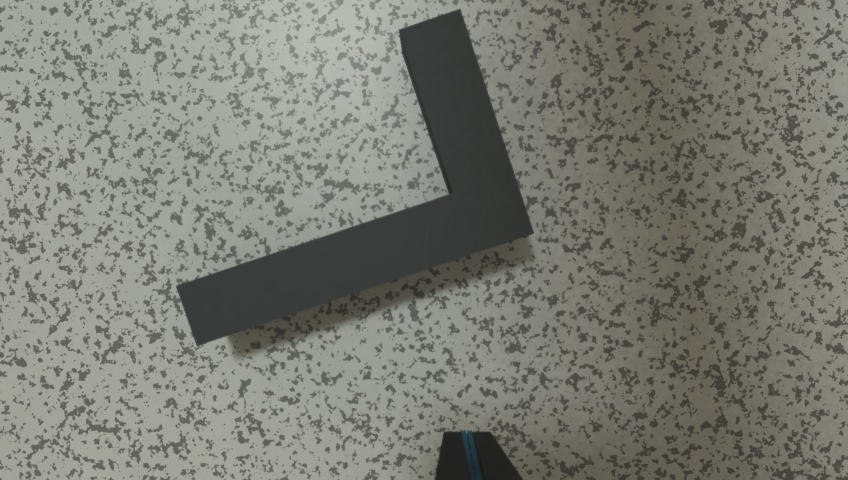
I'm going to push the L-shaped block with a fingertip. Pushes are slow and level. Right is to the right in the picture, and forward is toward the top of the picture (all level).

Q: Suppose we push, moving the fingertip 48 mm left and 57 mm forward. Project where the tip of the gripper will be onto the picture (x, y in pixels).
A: (281, 232)

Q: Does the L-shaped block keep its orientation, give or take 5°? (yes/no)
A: no
